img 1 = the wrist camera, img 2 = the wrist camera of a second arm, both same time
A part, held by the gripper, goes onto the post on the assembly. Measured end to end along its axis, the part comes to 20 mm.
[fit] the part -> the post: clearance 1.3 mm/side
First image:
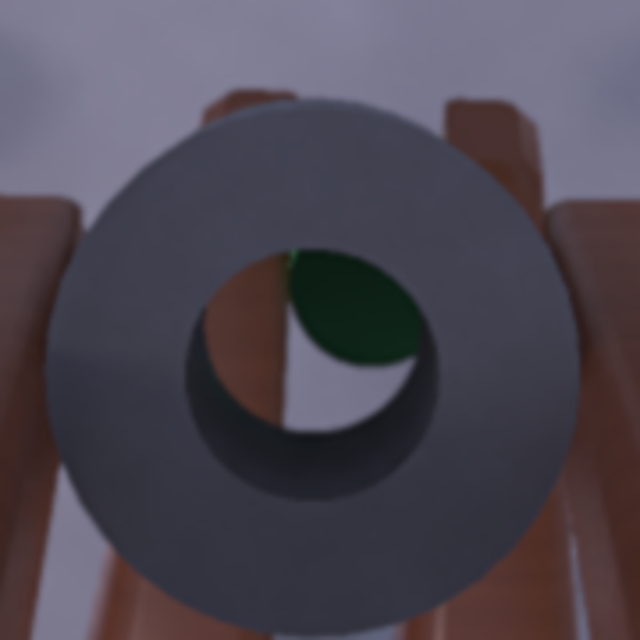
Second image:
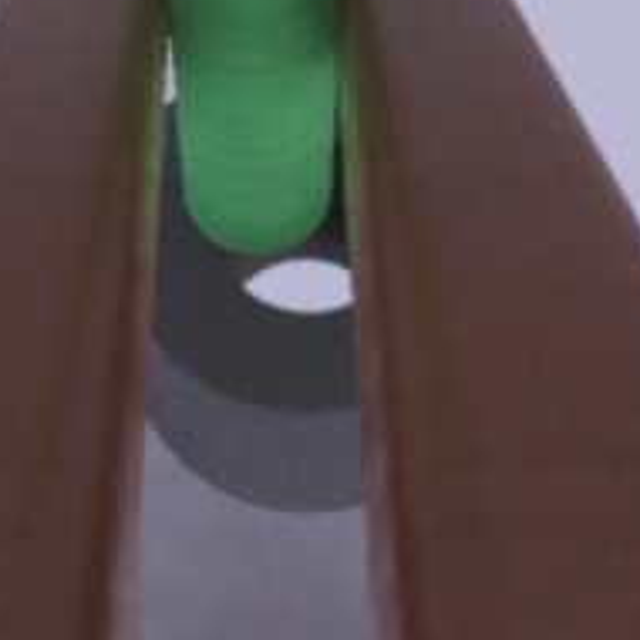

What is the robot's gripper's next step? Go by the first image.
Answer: Move the part 3.3 mm right and 2.1 mm up in the image. Then push it straight on.
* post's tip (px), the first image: x=372, y=285
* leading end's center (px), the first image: x=312, y=324
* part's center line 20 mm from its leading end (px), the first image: x=312, y=375
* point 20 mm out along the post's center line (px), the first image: x=382, y=329
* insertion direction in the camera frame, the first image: [0.01, -0.10, 1.00]
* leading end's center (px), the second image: x=308, y=222
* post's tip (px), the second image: x=257, y=186
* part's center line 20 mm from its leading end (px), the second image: x=306, y=337
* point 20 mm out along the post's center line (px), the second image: x=261, y=305
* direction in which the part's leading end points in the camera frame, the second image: [-0.01, -0.51, -0.86]
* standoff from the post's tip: 0.6 mm
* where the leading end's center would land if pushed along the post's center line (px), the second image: x=308, y=218
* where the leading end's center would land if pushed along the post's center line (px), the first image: x=312, y=322
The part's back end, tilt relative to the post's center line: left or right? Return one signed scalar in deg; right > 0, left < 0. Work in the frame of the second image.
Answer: 0
